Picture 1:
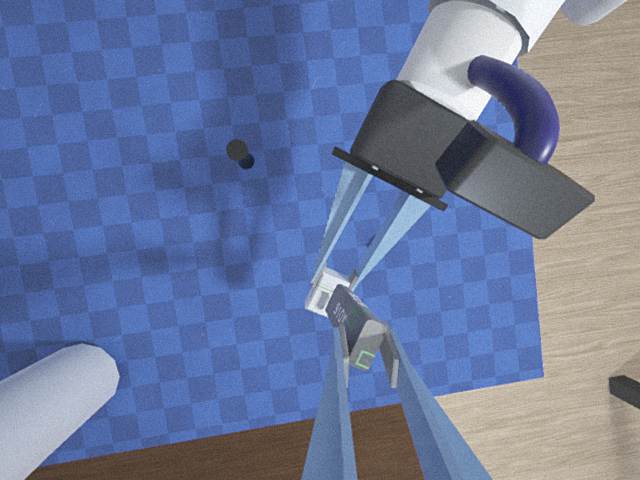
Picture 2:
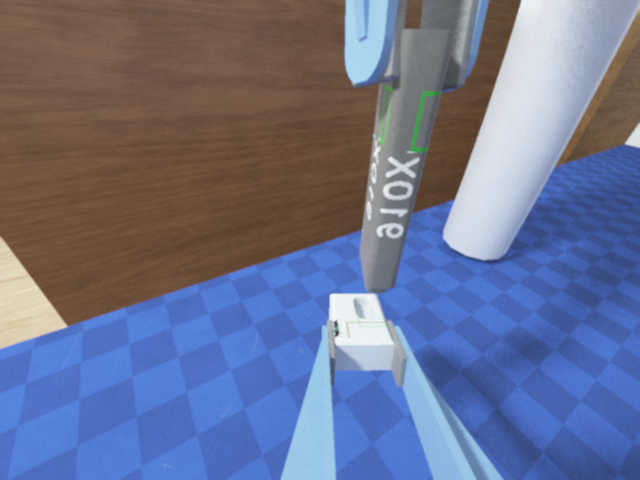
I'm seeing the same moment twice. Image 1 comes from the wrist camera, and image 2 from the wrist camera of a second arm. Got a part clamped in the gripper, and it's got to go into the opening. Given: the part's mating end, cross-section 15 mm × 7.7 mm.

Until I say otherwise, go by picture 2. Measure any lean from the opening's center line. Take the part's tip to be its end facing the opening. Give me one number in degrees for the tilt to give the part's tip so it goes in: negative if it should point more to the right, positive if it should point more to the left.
-2°

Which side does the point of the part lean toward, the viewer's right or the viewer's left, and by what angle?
The viewer's left, 2°

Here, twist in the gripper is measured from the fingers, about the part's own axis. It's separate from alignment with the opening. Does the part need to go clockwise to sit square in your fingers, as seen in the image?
No

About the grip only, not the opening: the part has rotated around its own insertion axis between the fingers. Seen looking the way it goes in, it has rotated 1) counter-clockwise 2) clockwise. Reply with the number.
2

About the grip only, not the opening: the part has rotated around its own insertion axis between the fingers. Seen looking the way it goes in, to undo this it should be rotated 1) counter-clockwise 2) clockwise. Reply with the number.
1

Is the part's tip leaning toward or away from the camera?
It's leaning away from the camera.

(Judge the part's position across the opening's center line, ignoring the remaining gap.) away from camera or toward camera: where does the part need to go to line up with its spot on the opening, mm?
away from camera, 18.8 mm

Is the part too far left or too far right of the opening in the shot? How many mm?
Right, 2.8 mm

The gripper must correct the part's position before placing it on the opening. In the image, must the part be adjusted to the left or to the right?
To the left
